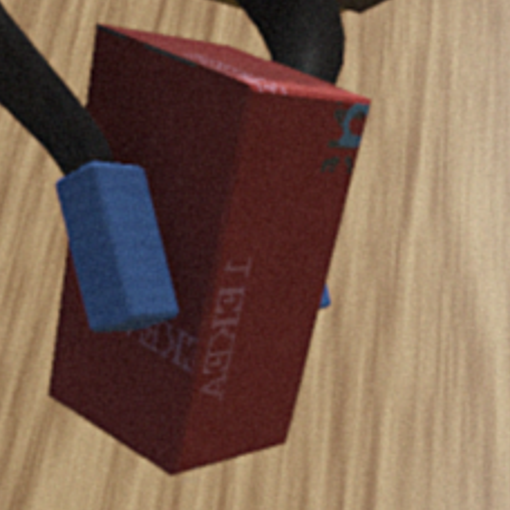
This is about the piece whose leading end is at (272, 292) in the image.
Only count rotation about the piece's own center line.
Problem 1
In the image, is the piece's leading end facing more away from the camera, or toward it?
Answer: Toward
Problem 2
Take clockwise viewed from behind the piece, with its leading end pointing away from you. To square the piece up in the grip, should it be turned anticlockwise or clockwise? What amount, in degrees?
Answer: 3 deg anticlockwise
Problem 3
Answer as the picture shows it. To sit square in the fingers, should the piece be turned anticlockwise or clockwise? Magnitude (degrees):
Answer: 3 deg clockwise
